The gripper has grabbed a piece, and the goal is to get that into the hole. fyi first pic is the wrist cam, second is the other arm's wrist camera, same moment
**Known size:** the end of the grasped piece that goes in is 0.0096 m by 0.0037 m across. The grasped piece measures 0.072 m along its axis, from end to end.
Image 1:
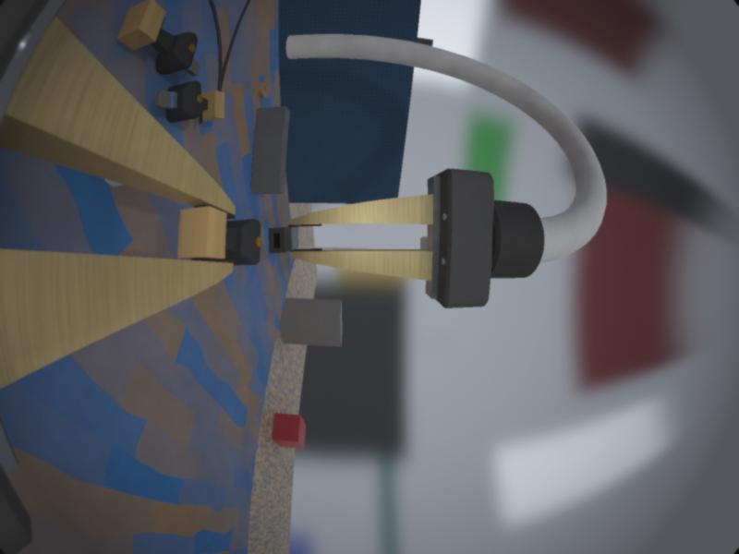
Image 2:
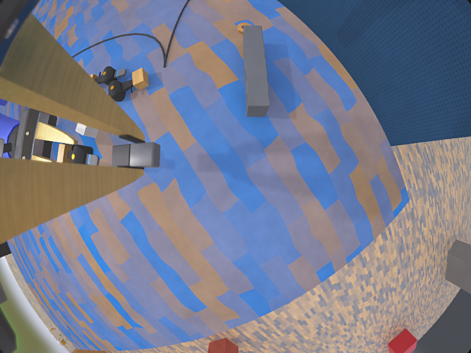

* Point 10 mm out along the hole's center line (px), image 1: (271,241)
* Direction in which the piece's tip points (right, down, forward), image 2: [0.98, 0.17, -0.09]

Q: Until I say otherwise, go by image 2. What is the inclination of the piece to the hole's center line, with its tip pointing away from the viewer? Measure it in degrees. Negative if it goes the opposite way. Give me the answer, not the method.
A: -2.2

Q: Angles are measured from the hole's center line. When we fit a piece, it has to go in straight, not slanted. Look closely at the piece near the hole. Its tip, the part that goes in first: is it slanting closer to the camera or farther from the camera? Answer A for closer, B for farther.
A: A
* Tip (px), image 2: (98,161)
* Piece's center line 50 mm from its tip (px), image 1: (219,238)

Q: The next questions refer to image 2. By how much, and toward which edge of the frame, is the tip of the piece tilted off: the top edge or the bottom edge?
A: 9.8° toward the bottom edge

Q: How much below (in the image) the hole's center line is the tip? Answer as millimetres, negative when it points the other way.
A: 2.3

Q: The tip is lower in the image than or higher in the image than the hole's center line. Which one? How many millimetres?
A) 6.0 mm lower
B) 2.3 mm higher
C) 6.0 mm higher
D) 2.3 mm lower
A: D

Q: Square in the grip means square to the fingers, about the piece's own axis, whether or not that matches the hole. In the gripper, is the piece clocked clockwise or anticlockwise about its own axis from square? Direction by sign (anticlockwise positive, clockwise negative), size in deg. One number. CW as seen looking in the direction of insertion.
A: 0.0
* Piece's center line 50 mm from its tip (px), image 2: (71,155)
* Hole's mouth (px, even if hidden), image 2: (116,157)
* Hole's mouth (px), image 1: (276,240)
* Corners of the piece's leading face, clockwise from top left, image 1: (258,241), (261,241), (261,252), (258,252)
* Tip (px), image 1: (259,246)
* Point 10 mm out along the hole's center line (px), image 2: (108,157)
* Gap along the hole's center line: 26.7 mm
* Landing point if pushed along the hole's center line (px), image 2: (118,159)
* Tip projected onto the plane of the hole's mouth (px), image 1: (273,243)
